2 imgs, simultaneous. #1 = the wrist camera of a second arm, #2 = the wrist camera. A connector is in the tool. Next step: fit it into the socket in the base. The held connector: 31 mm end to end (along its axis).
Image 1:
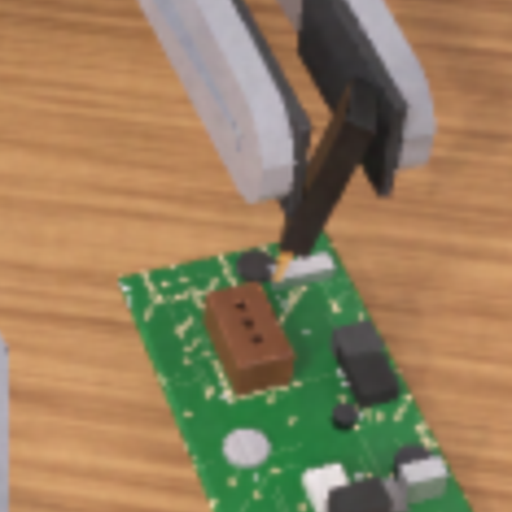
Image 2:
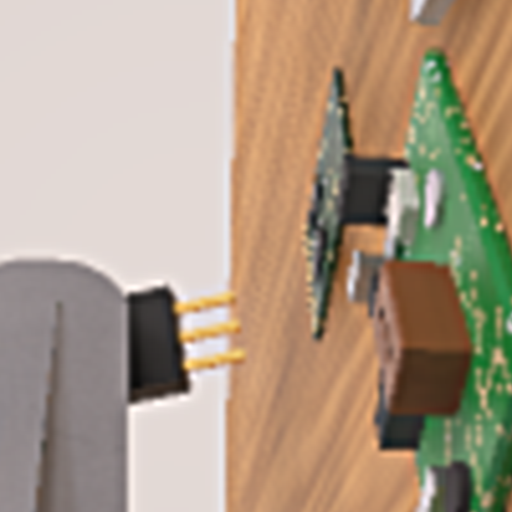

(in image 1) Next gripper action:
Tilt the connector's tail end 17° left and 9° toward the camera, pivoting on its tip. Roll it 30° counterclockwise, as seen from its tail end. Move the connector 3.5 mm left and 1.8 mm away from the camera. Then slide it straight in.
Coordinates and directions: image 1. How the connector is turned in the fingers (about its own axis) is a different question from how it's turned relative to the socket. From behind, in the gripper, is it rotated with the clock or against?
with
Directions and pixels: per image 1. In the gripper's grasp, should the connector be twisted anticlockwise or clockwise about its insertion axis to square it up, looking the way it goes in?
Anticlockwise
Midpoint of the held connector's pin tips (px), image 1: (279, 265)
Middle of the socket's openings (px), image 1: (249, 321)
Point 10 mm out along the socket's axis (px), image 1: (254, 279)
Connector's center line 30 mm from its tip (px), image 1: (362, 107)
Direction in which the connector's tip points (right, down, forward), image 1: [-0.31, 0.69, 0.65]
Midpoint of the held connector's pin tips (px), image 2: (238, 325)
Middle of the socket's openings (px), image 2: (385, 334)
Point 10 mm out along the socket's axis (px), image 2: (294, 328)
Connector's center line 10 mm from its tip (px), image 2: (151, 344)
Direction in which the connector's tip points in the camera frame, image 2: [0.97, -0.21, -0.12]
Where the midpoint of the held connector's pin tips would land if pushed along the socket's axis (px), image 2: (378, 334)
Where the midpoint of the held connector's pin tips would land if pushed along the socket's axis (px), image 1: (271, 333)
